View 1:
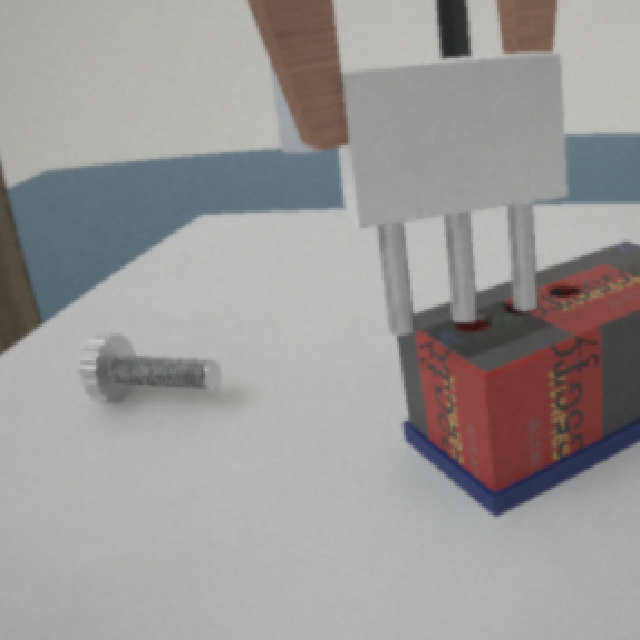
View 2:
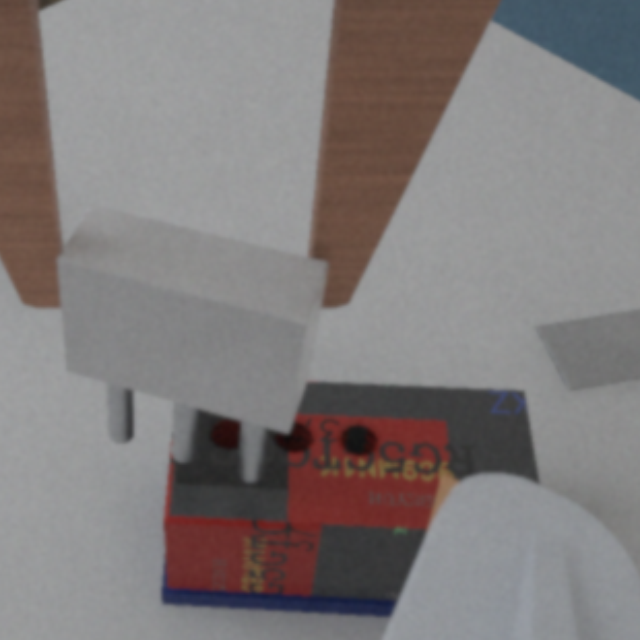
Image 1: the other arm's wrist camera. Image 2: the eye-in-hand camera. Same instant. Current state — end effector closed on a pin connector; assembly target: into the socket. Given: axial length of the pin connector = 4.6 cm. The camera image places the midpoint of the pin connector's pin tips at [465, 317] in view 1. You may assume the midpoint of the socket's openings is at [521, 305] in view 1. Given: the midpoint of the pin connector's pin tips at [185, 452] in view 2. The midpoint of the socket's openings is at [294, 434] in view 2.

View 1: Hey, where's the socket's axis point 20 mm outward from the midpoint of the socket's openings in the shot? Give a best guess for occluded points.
[514, 214]

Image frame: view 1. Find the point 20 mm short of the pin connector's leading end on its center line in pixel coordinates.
[456, 211]

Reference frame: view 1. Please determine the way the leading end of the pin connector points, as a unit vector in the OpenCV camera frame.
[0.06, 0.94, 0.34]

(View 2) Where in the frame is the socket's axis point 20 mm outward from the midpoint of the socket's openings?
[301, 368]

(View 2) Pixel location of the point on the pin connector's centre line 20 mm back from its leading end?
[188, 378]

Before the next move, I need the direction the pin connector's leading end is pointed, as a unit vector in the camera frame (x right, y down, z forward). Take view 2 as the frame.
[-0.03, 0.67, 0.74]

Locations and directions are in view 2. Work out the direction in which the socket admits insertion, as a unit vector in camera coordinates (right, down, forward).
[0.02, 0.63, 0.77]

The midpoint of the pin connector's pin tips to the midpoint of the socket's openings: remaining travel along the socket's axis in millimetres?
6.9 mm

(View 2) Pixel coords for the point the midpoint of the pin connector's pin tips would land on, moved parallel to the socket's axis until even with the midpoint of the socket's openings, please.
[185, 473]

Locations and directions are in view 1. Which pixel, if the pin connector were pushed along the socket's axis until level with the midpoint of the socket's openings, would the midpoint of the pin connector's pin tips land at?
[468, 351]

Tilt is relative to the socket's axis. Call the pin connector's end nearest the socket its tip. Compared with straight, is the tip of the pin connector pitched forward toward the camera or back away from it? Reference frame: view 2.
The tip is pitched forward toward the camera.

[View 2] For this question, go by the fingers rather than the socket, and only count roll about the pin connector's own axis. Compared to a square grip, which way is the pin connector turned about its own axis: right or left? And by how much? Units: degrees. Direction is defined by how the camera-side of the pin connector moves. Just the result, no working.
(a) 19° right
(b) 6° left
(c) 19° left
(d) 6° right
c

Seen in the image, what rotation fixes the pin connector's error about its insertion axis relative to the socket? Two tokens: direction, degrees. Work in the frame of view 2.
anticlockwise 15

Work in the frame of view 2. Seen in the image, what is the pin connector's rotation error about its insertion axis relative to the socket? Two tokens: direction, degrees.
clockwise 15

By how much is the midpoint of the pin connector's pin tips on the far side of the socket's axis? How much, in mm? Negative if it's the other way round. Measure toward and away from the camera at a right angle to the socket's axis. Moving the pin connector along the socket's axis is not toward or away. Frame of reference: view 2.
-9.4

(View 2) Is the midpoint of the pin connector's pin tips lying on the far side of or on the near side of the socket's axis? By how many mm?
near side, 9.4 mm

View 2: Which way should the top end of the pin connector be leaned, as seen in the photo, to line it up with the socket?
Left

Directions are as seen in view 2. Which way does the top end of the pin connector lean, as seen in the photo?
Right
